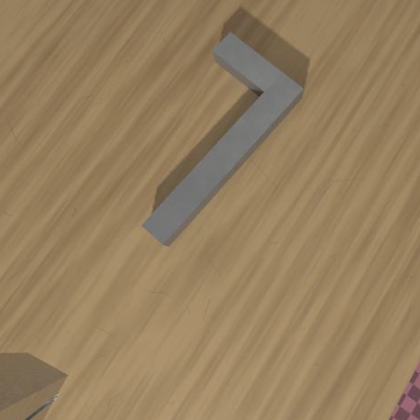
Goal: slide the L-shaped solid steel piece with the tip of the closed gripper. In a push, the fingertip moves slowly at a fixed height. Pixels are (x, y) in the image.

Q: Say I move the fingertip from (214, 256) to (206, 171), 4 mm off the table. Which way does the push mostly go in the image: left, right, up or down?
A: up

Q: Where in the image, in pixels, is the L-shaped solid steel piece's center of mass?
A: (232, 134)

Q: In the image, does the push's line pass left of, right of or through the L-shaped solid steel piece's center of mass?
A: Left of it

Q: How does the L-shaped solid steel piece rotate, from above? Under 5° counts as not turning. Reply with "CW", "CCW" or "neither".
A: CW
